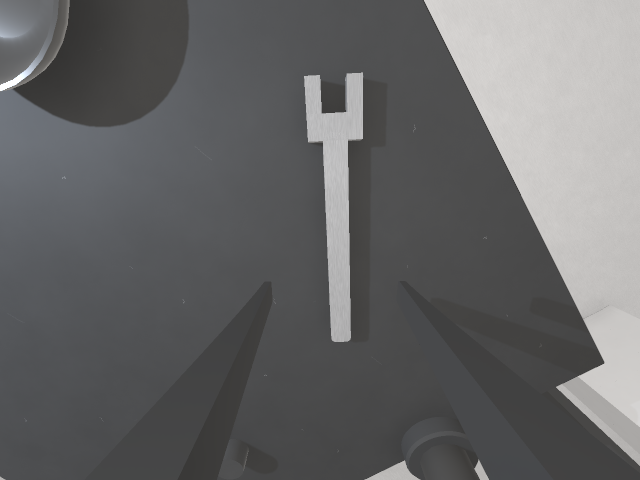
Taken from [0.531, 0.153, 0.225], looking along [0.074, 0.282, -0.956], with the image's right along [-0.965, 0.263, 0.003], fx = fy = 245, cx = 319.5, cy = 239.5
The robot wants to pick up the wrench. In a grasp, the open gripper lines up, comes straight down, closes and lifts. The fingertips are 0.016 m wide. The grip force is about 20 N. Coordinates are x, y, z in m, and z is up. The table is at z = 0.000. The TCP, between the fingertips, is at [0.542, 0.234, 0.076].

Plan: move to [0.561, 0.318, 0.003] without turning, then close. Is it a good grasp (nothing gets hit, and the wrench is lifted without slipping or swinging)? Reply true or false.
false

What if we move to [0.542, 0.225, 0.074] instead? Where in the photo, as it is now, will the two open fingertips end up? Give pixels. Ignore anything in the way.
[268, 278] and [394, 277]

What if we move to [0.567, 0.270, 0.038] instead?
[266, 311] and [363, 311]
